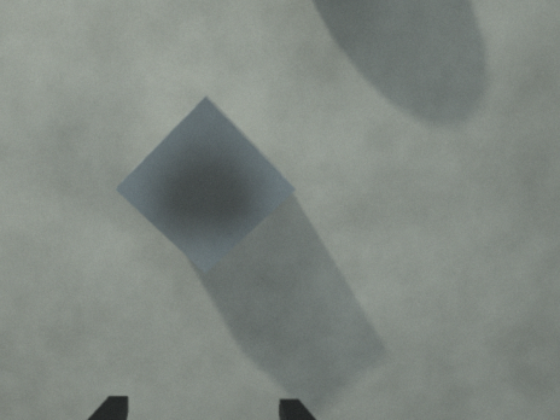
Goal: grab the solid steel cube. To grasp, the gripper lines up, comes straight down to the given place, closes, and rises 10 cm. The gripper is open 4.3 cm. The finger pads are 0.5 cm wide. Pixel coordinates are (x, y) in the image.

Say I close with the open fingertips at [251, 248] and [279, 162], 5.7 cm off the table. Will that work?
No
